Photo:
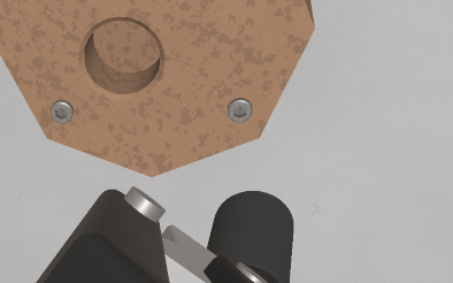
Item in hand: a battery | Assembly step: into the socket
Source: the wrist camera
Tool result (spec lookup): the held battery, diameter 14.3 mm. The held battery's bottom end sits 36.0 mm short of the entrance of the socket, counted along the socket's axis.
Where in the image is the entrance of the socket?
(121, 60)

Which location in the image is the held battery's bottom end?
(253, 225)

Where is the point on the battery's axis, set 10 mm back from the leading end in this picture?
(248, 252)

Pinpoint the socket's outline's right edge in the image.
(159, 65)

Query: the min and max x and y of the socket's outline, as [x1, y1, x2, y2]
[83, 22, 159, 96]

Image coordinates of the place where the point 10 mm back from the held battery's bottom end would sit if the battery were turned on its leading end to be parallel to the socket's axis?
(253, 256)

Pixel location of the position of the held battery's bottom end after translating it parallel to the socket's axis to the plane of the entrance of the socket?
(254, 137)

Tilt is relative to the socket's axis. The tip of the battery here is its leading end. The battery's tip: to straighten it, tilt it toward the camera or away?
Toward, by 3°.

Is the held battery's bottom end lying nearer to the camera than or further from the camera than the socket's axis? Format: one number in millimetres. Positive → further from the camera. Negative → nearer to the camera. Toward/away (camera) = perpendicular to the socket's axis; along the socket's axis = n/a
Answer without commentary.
13.1

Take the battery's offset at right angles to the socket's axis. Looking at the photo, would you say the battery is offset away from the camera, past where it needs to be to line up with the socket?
Yes

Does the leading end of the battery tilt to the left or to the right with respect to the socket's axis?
right

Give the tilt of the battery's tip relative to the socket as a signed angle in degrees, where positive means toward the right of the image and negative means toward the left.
+5°
